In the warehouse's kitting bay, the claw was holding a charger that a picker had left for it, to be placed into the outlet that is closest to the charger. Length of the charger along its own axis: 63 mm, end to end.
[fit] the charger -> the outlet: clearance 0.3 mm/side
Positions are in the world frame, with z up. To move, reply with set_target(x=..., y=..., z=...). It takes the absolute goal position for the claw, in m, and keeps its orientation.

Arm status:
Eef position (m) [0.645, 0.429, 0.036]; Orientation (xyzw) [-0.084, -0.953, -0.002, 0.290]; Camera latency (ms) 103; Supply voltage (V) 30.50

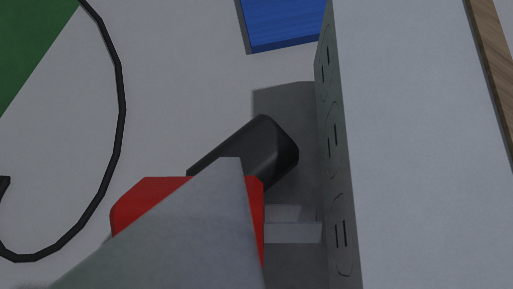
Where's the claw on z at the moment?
0.036
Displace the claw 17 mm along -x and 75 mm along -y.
set_target(x=0.628, y=0.354, z=0.036)
